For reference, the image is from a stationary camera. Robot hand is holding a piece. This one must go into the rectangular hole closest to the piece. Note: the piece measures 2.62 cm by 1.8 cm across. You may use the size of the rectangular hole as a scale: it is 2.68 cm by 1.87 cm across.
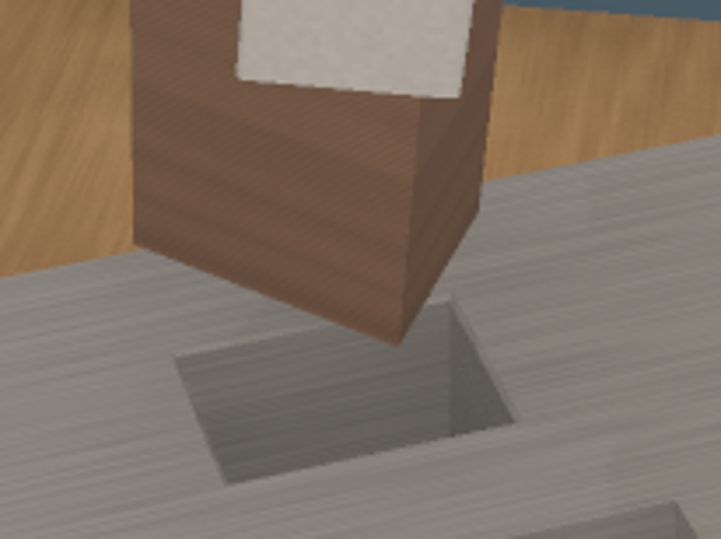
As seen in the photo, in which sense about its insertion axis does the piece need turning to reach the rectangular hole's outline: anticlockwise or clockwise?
anticlockwise

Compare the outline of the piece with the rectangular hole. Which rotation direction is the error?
Clockwise

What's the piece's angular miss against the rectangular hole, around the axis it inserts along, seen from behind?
42 degrees clockwise

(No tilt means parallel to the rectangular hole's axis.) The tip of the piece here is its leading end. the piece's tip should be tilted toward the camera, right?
yes

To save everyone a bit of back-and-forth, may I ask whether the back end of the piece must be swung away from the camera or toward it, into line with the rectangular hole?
Away

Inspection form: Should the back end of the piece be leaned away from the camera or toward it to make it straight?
The back end should be leaned 11° away from the camera.

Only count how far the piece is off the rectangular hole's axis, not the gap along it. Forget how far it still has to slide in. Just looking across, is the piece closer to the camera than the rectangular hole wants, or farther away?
farther away

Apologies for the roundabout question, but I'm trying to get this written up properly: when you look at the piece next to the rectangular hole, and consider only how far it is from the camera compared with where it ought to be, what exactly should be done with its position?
Move it closer to the camera

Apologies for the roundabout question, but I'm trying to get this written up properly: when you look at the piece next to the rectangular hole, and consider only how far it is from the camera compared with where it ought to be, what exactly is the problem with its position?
It's too far from the camera

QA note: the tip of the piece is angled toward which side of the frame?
Left

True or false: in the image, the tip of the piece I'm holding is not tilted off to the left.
False

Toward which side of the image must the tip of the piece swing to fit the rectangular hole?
Right

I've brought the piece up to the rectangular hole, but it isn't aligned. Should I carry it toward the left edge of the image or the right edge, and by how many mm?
The right edge, 3 mm
